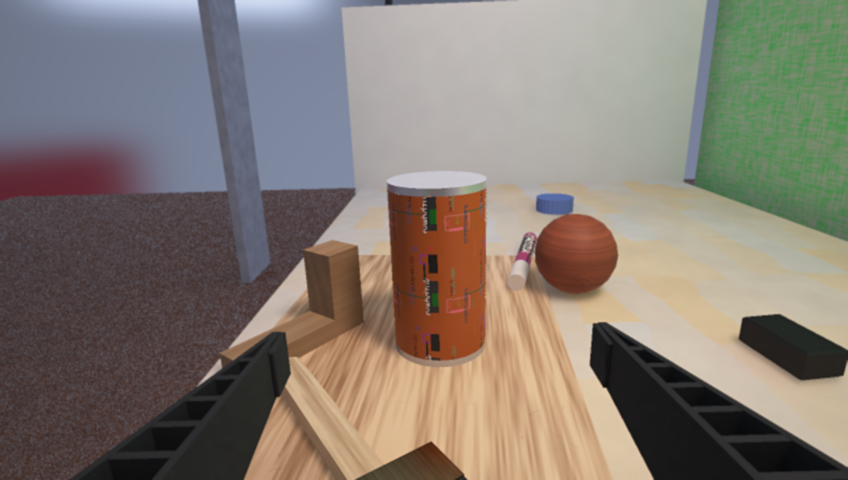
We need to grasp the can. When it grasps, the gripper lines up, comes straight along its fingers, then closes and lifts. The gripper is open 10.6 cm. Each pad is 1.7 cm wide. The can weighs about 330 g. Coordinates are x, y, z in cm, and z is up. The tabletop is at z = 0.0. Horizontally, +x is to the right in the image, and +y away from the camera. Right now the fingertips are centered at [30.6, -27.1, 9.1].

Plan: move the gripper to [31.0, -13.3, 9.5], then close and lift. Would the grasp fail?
Yes

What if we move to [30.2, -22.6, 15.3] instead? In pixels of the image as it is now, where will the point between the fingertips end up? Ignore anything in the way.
[422, 153]

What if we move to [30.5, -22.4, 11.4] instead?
[431, 244]

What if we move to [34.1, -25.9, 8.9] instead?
[531, 333]

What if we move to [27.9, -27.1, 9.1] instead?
[362, 350]

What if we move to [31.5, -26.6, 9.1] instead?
[464, 341]

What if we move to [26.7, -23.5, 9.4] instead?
[343, 300]

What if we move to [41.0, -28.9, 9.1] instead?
[773, 369]
